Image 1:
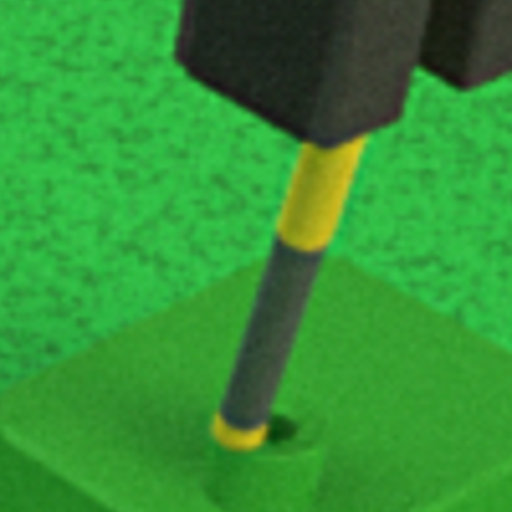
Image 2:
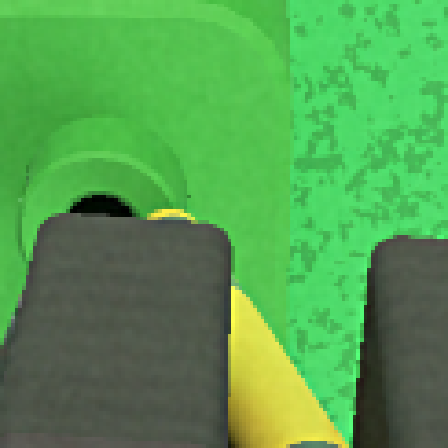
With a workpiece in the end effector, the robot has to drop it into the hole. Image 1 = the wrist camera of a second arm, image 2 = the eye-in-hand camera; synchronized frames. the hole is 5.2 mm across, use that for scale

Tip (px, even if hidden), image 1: (236, 434)
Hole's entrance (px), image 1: (271, 423)
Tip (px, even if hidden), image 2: (168, 243)
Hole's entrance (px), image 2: (100, 234)
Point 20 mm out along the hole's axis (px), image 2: (80, 353)
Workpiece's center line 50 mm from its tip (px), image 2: (272, 426)
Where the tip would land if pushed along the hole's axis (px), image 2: (168, 240)
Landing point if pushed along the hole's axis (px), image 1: (235, 439)

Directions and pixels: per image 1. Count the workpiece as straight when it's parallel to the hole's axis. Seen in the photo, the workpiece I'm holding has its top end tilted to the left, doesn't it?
No

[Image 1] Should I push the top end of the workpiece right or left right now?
Left

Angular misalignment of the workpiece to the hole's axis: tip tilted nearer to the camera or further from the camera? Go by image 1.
Further

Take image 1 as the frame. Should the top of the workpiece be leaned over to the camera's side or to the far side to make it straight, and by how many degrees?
To the far side, 13 degrees.

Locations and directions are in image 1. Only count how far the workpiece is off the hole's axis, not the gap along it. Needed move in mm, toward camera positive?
-3.5 mm

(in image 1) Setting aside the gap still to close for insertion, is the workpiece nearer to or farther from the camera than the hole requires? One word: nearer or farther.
nearer

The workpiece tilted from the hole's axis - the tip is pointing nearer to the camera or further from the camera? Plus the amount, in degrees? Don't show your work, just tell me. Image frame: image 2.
Further, 12 degrees

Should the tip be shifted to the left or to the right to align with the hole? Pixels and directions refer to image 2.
Left

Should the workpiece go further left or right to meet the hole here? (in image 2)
left
